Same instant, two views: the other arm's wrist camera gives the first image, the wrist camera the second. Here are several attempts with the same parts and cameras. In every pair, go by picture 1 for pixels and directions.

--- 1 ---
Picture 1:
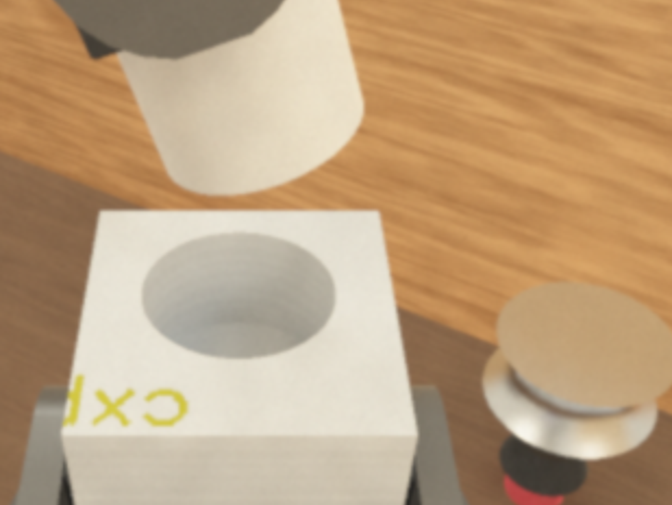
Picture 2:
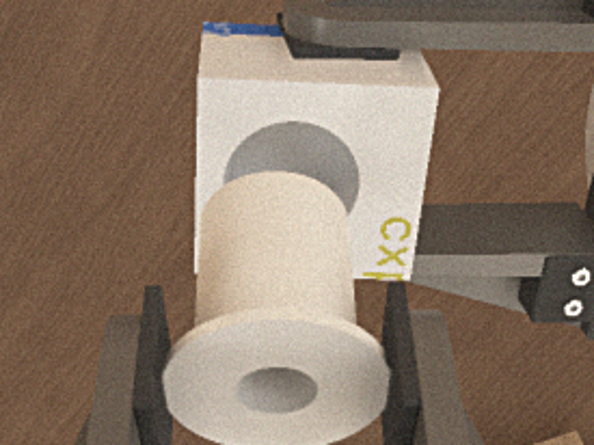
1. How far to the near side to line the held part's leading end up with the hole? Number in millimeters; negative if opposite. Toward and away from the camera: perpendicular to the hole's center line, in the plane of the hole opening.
4.1
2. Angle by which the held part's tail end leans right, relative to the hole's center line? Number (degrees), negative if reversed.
-18
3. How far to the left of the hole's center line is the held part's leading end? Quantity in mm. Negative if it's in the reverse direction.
-2.7
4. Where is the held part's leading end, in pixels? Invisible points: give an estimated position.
(261, 130)
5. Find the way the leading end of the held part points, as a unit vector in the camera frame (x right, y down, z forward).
[0.30, 0.68, 0.67]
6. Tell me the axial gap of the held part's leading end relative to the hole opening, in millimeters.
21.1 mm

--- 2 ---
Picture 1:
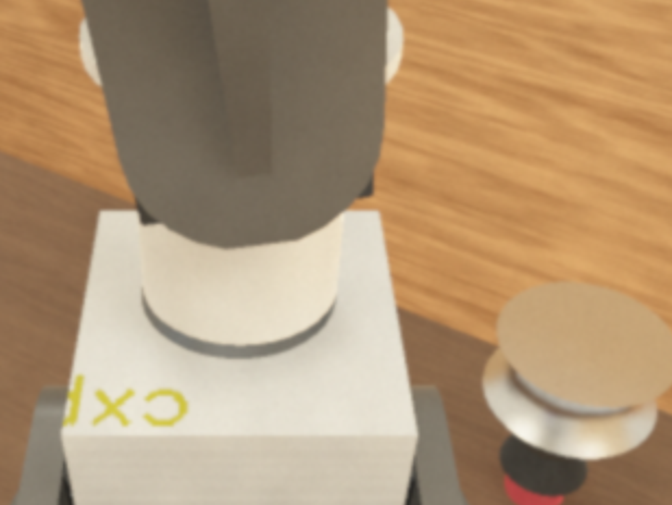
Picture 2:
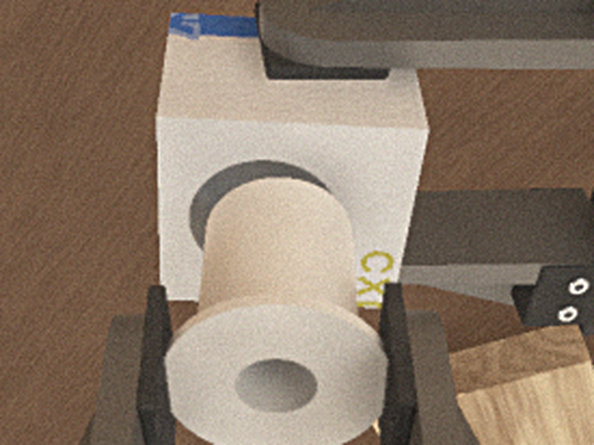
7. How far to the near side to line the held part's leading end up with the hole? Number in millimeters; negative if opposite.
-2.5
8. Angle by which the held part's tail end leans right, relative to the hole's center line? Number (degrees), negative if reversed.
0
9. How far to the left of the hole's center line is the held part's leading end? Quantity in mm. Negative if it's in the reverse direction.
-0.2
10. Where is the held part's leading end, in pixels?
(239, 279)
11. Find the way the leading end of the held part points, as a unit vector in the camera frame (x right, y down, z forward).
[0.00, 0.73, 0.68]
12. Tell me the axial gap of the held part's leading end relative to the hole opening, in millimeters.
4.0 mm

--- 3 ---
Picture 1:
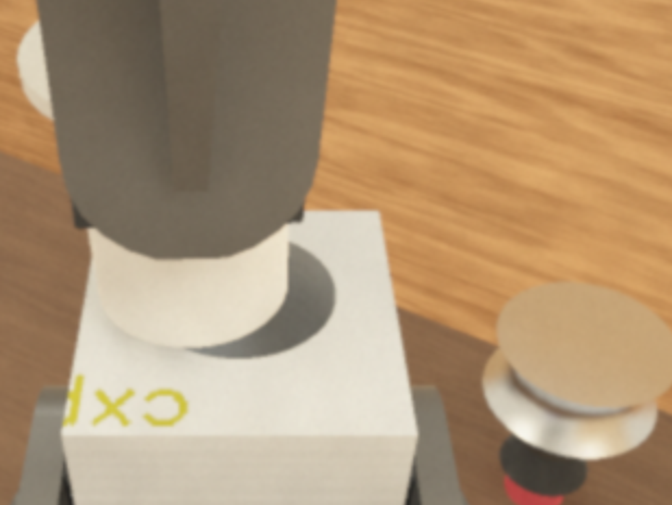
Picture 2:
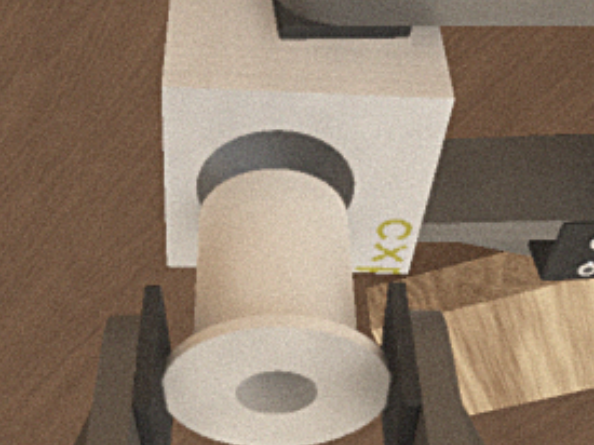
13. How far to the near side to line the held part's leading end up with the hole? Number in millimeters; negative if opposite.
0.2
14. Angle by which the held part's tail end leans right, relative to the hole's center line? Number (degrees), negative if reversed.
-1
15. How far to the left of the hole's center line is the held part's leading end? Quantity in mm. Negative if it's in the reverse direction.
5.8
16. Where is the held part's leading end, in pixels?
(193, 282)
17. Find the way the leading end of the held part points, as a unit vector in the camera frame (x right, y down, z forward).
[0.03, 0.71, 0.71]
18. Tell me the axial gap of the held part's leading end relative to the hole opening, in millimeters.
1.4 mm
